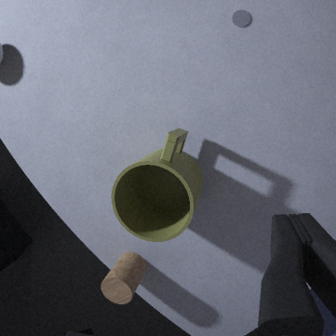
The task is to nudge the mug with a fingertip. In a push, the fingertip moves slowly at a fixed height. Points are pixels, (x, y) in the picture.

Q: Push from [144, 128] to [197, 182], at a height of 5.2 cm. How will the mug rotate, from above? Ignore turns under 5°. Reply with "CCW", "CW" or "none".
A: CW
